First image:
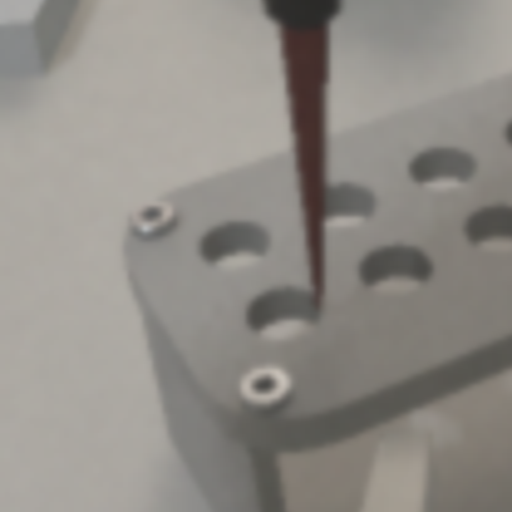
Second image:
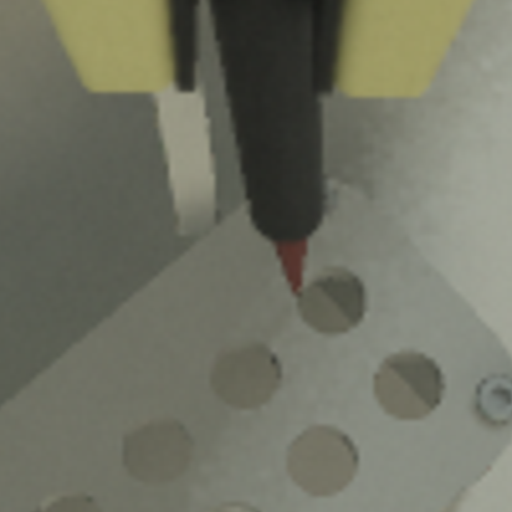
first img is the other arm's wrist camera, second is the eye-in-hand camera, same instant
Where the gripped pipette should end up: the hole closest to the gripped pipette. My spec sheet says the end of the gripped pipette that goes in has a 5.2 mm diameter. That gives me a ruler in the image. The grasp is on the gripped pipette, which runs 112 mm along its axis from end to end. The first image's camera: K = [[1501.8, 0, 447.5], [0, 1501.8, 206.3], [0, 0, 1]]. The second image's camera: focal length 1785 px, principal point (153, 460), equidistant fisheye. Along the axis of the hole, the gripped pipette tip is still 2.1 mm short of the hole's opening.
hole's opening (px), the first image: (284, 312)
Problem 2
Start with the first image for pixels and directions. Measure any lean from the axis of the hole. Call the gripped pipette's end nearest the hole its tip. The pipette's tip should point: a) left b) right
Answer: b
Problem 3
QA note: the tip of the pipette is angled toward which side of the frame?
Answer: Left
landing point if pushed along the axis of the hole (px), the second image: (295, 295)
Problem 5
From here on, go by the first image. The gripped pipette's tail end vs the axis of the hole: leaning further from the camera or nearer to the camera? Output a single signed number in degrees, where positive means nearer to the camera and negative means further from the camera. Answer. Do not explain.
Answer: -1
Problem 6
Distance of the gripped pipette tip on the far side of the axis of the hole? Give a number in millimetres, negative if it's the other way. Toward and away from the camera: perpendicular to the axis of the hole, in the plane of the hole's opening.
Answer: -2.2
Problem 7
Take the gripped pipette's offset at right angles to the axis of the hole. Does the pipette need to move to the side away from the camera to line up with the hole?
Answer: Yes
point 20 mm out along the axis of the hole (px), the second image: (338, 255)
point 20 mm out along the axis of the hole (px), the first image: (263, 171)
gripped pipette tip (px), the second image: (296, 291)
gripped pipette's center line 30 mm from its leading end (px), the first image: (306, 78)
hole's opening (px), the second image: (331, 300)
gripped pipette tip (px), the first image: (318, 306)
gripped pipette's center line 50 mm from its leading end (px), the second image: (283, 174)
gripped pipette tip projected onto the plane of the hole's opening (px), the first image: (320, 320)
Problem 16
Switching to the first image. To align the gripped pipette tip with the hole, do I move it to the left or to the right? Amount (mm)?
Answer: left, 3.9 mm
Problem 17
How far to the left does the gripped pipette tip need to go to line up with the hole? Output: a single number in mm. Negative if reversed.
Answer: 3.9
